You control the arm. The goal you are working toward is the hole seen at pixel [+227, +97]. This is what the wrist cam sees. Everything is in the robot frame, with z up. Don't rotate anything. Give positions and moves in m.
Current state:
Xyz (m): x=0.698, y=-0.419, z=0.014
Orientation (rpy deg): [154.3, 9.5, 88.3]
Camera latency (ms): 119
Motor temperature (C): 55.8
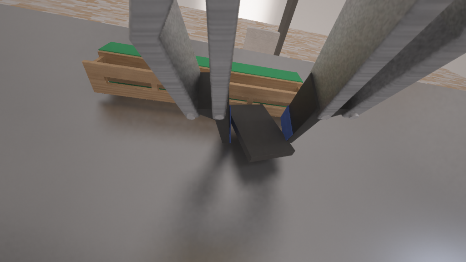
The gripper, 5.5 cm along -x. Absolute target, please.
x=0.643, y=-0.419, z=0.014
